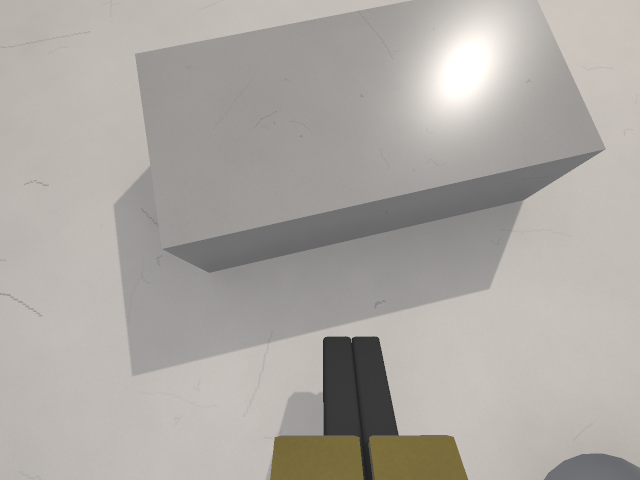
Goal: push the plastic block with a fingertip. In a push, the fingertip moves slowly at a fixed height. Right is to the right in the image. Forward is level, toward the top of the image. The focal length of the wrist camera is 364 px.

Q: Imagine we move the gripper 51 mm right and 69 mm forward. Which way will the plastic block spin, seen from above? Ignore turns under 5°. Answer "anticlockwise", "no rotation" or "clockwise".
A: anticlockwise
